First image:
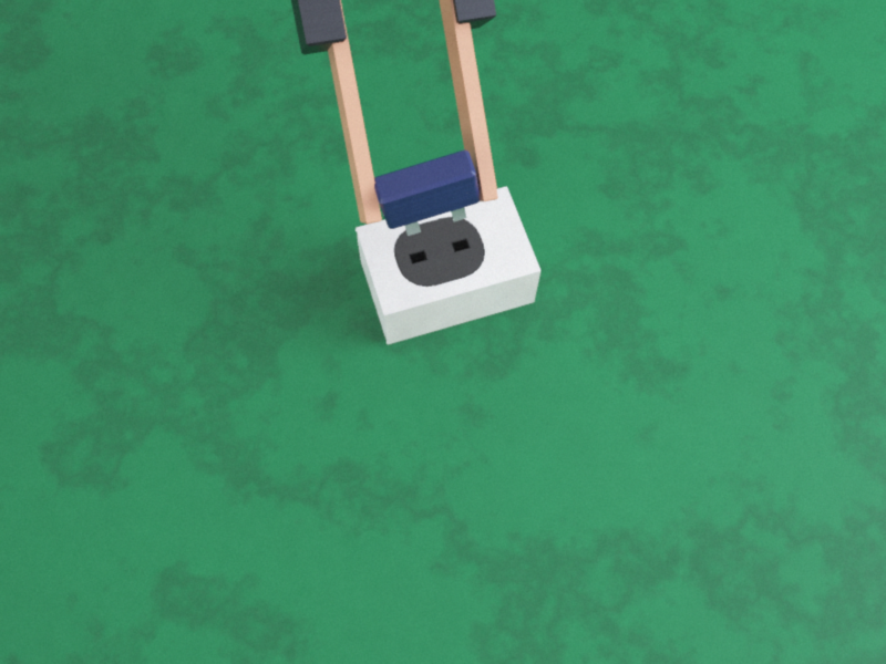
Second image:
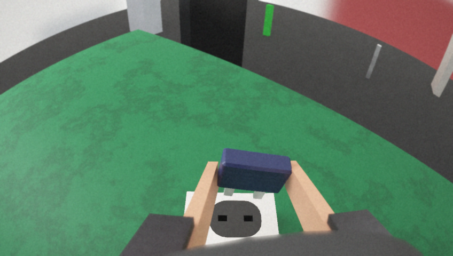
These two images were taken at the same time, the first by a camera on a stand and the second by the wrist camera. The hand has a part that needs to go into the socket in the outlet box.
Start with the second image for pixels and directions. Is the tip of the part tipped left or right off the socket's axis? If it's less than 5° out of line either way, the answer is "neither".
Left
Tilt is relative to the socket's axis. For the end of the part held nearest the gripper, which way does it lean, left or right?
right
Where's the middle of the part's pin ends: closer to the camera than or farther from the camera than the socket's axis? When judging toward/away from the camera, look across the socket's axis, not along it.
Farther
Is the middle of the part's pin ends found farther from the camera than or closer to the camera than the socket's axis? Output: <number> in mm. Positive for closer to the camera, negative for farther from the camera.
-3.9
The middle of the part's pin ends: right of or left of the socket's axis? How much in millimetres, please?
Right, 1.9 mm
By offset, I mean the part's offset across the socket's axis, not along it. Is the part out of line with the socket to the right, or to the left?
right
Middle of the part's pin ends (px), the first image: [436, 223]
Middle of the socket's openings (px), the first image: [439, 250]
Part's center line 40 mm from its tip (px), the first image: [424, 179]
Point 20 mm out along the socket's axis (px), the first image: [439, 230]
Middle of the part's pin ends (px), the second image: [242, 195]
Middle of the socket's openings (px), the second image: [235, 218]
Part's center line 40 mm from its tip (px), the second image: [257, 163]
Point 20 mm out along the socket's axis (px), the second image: [237, 208]
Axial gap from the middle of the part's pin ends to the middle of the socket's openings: 33.9 mm
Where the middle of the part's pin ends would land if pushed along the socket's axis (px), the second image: [238, 214]
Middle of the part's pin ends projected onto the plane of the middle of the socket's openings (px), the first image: [436, 258]
